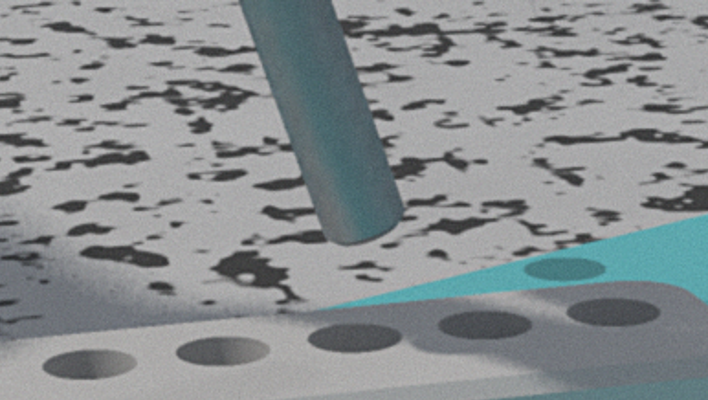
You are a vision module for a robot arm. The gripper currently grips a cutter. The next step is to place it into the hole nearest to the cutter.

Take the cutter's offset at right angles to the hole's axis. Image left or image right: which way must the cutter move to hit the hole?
Image left
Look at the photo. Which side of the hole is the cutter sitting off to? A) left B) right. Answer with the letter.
B
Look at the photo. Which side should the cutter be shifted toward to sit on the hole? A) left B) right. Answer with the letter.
A
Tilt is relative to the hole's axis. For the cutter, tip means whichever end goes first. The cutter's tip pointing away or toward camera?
away
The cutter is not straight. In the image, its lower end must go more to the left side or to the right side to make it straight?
left
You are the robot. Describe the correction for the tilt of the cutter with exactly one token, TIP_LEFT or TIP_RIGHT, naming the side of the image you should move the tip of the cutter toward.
TIP_LEFT
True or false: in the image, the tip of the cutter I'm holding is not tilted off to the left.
True
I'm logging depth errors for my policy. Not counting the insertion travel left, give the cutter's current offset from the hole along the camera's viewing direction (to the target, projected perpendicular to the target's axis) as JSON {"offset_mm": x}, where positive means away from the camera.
{"offset_mm": -3}
